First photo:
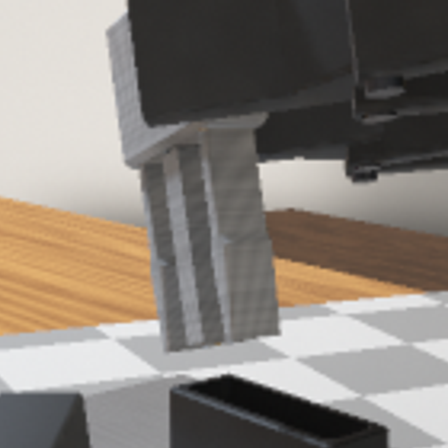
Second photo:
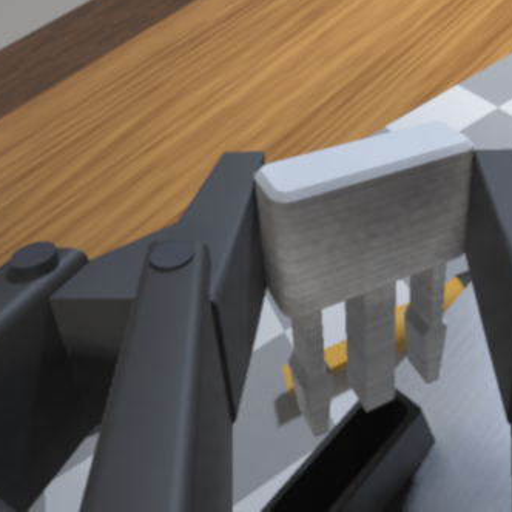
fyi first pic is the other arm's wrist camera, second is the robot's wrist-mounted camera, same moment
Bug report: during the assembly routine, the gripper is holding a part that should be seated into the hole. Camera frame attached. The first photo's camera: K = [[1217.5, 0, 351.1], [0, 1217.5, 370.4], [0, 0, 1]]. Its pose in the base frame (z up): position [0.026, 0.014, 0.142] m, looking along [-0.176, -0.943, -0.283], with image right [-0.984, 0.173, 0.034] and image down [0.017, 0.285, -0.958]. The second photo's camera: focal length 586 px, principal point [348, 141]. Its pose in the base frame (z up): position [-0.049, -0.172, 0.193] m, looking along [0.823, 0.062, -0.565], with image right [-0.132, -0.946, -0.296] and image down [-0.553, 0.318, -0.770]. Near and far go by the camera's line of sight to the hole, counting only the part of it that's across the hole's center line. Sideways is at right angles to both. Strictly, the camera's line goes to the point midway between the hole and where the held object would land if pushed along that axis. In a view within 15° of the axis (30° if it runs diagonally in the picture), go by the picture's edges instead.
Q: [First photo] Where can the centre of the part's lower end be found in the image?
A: [219, 344]
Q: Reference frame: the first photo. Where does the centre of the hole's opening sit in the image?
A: [275, 406]
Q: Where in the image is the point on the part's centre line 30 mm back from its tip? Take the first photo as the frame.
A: [190, 135]
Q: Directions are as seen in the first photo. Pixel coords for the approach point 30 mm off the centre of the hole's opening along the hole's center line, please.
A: [278, 189]
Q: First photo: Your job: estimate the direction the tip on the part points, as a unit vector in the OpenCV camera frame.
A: [0.13, 0.99, 0.02]
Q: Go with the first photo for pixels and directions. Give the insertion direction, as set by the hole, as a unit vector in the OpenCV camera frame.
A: [-0.03, 0.96, 0.28]
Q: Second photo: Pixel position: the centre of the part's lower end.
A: [370, 392]
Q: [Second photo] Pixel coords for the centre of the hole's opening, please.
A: [340, 460]
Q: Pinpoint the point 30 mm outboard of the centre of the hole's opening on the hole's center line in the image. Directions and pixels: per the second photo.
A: [281, 369]
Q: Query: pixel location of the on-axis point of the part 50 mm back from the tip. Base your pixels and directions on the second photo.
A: [368, 152]
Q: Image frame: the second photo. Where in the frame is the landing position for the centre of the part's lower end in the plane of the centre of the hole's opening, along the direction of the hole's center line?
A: [380, 410]
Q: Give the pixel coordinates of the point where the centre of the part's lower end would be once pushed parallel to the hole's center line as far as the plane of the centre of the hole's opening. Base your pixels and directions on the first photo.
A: [219, 388]
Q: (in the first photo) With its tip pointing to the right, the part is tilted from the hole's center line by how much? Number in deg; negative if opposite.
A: +8.3
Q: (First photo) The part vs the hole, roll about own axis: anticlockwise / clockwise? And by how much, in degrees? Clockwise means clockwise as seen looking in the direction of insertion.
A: Clockwise, 15.0°
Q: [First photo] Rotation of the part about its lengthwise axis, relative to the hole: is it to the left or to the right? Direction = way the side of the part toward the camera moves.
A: Left
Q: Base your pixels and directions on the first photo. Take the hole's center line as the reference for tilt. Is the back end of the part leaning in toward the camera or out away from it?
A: away
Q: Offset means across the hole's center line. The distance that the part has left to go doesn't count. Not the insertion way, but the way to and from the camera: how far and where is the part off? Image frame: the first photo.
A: 8.1 mm too far from the camera
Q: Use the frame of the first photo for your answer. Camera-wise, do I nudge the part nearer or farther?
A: nearer
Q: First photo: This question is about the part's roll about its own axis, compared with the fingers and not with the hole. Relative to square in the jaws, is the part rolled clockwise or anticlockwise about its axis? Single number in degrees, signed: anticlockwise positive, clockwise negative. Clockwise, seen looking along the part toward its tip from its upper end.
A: +28.9
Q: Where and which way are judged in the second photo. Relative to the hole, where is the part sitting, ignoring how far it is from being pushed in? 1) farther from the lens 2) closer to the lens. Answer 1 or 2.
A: 1
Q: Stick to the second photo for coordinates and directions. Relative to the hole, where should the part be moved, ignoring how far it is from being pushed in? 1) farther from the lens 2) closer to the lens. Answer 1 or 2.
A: 2
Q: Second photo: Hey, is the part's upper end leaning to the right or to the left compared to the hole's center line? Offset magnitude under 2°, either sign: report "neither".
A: Right
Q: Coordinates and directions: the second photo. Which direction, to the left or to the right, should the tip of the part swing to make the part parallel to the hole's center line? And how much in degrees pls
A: Right, 18.2°
